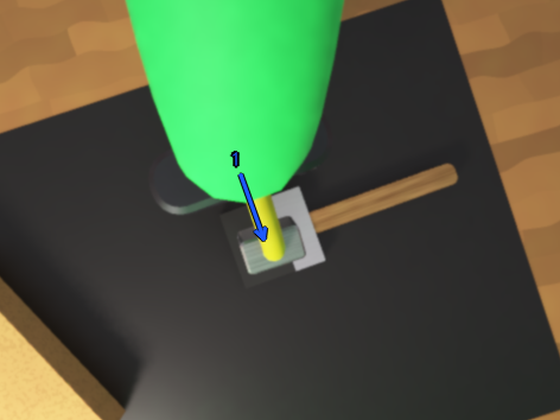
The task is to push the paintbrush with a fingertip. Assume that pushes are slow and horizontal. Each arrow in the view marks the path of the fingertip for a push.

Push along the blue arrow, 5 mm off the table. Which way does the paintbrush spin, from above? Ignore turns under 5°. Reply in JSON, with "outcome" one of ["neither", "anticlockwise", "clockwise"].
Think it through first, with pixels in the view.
The push goes from (240, 175) to (263, 238).
In the view, it goes mostly down.
The center of mass is at (311, 223).
The push's line passes left of the center of mass.
Pushing down, left of the center of mass, turns it counterclockwise.
Answer: {"outcome": "anticlockwise"}
